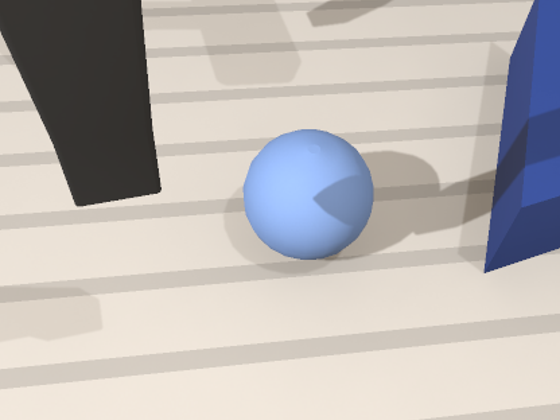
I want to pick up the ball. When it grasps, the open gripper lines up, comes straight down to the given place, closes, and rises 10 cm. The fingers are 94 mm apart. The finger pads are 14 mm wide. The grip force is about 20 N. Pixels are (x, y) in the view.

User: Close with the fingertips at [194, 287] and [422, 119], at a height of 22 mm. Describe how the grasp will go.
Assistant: It's held firmly, and lifts cleanly.
